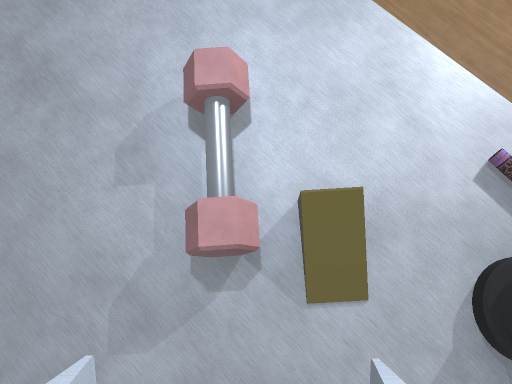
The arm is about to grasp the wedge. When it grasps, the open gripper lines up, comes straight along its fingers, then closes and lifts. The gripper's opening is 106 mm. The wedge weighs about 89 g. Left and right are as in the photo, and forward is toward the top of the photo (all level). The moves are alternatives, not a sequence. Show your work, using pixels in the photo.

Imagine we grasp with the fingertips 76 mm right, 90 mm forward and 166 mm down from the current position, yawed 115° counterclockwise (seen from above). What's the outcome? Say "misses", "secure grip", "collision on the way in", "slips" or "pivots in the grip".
Open fingertips: (310, 172) and (368, 281)
Their height above the table: 22 mm
Way in: clear.
The fingers overlap it by 18 mm from their tips.
They meet a corner or a slope.
That's too steep for friction to hold.
Answer: slips

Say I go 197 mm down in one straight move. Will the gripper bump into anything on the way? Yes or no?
Path of the gripper's tip: (231, 374) to (251, 331)
Height above the table: 188 mm to -9 mm
After 185 mm, a finger hits the table at (315, 339).
Answer: Yes
